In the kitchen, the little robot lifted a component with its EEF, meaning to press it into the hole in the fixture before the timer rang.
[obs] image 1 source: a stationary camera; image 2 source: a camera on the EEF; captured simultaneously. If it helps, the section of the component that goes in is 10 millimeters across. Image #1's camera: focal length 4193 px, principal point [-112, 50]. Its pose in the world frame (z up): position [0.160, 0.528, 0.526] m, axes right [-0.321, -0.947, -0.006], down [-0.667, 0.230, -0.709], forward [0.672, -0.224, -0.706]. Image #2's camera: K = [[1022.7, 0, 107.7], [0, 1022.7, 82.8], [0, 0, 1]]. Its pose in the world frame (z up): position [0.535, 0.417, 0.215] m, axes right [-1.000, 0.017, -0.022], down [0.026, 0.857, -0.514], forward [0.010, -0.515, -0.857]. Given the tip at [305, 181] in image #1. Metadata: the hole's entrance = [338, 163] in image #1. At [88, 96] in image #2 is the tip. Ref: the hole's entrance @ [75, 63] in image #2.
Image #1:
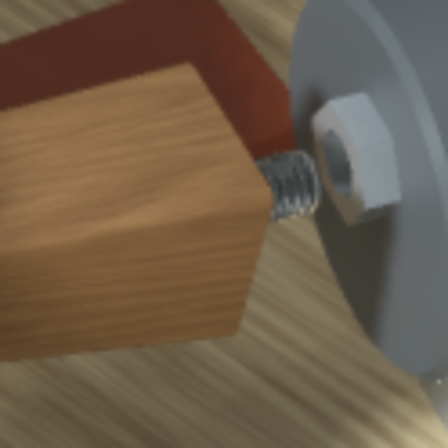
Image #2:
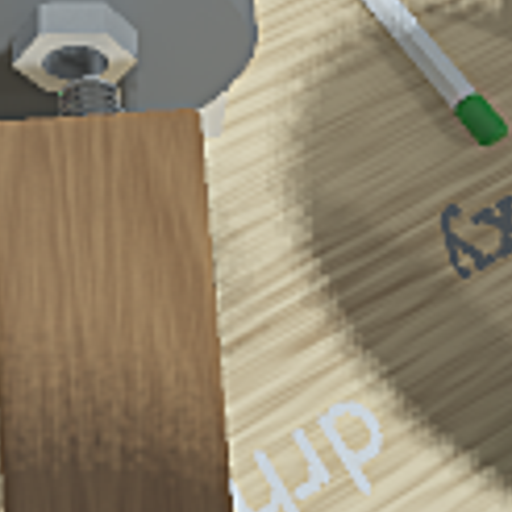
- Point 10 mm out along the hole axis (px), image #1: [275, 179]
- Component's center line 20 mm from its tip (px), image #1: [183, 204]
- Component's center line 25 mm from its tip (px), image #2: [98, 235]
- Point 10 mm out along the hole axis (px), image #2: [75, 118]
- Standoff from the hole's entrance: 0.62 cm
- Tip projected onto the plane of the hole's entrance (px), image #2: [88, 62]
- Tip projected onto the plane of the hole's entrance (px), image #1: [343, 171]
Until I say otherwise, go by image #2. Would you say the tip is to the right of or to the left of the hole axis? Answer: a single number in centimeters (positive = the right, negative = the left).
0.20
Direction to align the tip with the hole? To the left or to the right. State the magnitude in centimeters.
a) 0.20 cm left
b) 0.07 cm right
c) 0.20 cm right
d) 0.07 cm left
a
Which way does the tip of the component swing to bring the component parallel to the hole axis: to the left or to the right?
Right
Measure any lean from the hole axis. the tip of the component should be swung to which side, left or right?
right
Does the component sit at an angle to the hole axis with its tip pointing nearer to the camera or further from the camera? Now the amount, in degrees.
Further, 9°
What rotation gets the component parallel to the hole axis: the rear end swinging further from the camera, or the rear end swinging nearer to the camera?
Further
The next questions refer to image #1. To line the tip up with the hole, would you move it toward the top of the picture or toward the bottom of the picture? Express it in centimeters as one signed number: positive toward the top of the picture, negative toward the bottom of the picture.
0.14
